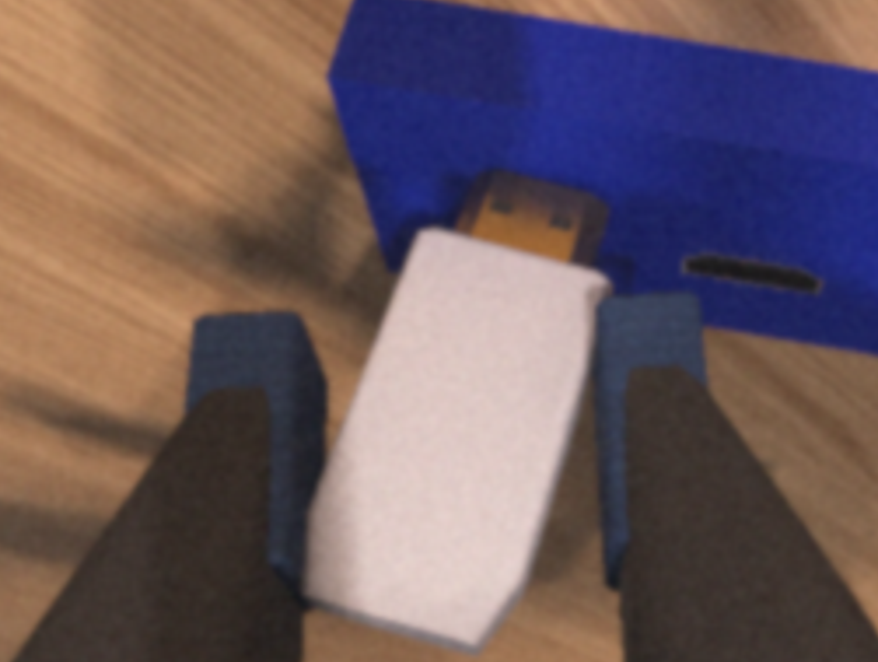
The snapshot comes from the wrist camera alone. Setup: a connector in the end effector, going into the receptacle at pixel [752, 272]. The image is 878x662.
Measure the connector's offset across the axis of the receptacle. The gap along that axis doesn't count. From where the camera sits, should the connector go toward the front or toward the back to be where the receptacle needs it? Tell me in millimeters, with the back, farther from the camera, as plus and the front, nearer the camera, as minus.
+11.9 mm
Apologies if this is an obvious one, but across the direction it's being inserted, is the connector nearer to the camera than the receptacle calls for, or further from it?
nearer
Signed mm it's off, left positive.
23.3 mm
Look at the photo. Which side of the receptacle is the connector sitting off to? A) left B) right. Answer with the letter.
A
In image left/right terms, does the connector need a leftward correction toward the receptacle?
No
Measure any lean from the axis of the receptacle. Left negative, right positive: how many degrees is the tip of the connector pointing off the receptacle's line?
5°
